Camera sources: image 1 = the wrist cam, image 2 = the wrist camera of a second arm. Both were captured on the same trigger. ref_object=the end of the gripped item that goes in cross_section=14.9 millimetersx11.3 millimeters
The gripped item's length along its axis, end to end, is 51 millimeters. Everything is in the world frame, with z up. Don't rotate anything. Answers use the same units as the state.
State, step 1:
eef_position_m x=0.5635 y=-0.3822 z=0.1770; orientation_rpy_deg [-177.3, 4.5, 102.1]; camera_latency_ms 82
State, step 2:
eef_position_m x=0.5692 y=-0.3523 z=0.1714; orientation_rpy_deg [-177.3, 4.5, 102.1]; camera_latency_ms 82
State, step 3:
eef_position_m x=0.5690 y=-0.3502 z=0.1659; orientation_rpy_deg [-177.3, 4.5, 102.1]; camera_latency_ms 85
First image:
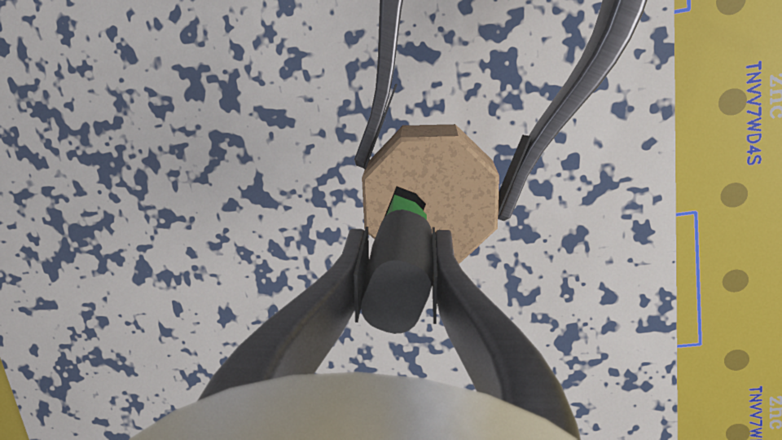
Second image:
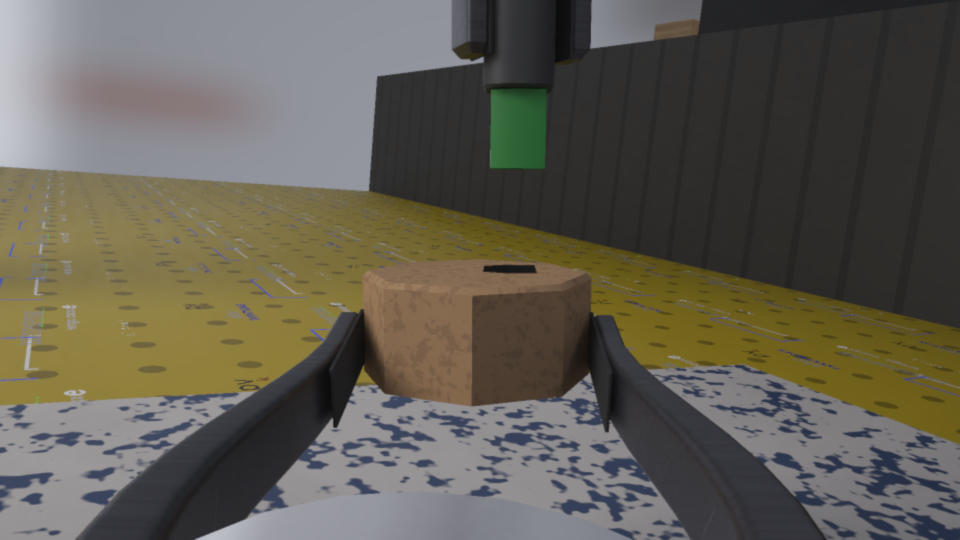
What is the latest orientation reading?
[-177.3, 4.5, 102.1]
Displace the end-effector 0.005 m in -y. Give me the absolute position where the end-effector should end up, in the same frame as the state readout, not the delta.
x=0.5690 y=-0.3552 z=0.1659
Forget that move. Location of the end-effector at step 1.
x=0.5635 y=-0.3822 z=0.1770
